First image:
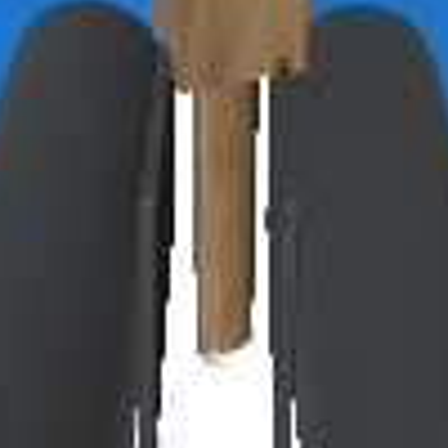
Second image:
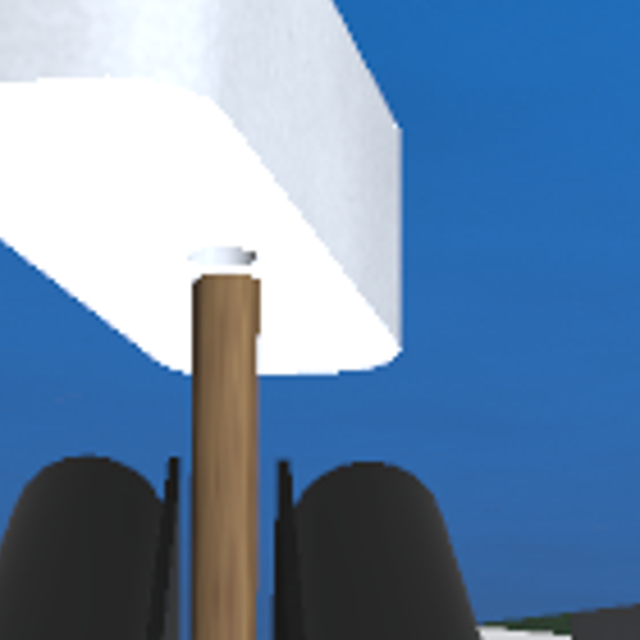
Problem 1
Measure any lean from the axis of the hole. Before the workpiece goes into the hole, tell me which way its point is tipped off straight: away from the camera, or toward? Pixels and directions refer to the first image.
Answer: Toward
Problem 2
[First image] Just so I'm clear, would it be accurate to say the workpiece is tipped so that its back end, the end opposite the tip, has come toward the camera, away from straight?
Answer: No
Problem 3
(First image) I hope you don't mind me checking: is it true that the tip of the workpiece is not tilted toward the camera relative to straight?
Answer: No
